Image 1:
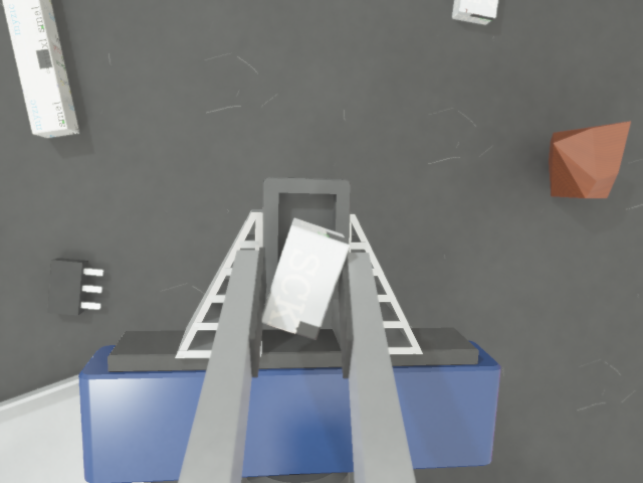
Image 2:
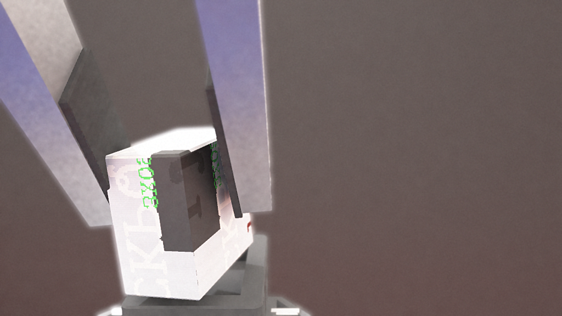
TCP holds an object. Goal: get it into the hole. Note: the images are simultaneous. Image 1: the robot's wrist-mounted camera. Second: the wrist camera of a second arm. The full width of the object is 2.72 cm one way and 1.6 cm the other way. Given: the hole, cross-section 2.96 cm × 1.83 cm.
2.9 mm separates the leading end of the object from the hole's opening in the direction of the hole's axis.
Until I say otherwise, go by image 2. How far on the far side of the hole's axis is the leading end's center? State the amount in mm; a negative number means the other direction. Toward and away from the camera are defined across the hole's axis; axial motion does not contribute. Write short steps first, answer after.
Leading end at (195, 267), hole at (206, 263)
Gap along the axis ≈ 2.9 mm
Pushed straight in, it lands at (196, 280)
Its miss has a component of 15.3 px toward the camera
Scale that way ≈ 1.94 px/mm
Offset = 15.3 / 1.94 = 7.9 mm
Answer: -7.9
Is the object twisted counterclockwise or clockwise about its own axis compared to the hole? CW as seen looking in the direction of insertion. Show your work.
Across its leading end, its midline runs from (164, 265) to (228, 268)
Matched to the hole, that would run from (160, 270) to (230, 264)
So it's rolled about 18° clockwise
Answer: Clockwise
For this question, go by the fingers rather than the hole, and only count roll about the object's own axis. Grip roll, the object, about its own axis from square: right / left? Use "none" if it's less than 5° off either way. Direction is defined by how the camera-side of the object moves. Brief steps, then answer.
Across its leading end, its midline runs from (164, 265) to (228, 268)
Square in the fingers, that would run from (160, 270) to (230, 264)
So it's rolled about 18° left
Answer: Left
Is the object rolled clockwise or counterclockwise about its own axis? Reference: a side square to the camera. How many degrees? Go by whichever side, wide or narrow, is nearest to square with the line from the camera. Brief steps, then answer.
Across its leading end, its midline runs from (164, 265) to (228, 268)
Square to the camera, that would run from (159, 273) to (230, 260)
So it's rolled about 31° clockwise
Answer: 31° clockwise
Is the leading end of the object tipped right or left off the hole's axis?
Right
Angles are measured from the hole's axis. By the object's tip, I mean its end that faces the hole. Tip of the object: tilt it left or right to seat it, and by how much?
Left by 5°
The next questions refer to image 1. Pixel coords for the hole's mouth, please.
(306, 240)
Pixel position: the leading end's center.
(304, 266)
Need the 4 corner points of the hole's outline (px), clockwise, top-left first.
(278, 192), (336, 194), (333, 285), (277, 285)
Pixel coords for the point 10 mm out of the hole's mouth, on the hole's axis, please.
(309, 244)
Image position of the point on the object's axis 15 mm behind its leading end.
(304, 275)
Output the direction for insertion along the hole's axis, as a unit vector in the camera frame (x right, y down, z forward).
[-0.13, -0.13, 0.98]
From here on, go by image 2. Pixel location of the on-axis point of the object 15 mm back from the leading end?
(186, 199)
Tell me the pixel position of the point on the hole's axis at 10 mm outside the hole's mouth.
(204, 222)
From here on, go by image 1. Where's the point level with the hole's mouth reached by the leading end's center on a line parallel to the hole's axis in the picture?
(303, 265)
